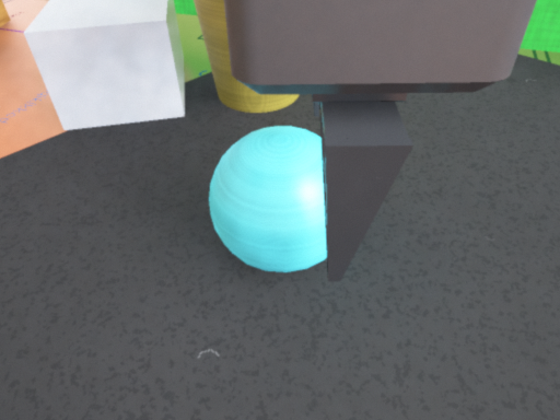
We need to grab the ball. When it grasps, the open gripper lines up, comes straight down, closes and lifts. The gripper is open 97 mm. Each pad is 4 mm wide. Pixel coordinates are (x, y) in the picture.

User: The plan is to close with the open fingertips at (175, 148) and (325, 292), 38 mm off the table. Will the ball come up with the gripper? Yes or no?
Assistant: No
